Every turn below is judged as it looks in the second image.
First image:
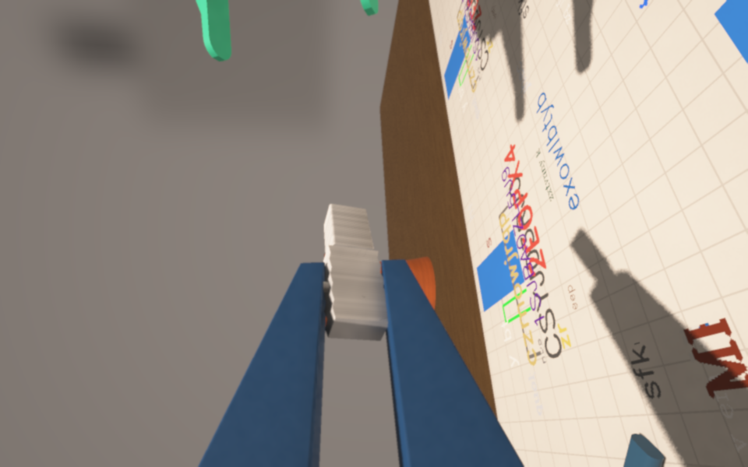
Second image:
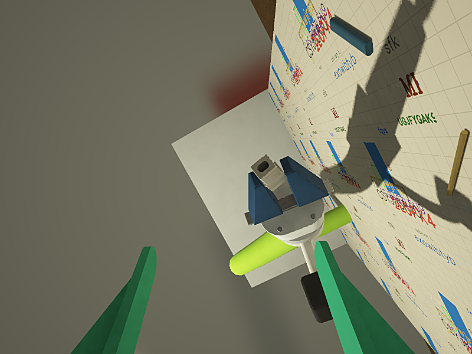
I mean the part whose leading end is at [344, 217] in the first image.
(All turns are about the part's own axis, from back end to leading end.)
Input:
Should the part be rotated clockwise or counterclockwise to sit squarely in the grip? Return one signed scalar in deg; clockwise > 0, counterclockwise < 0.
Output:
16
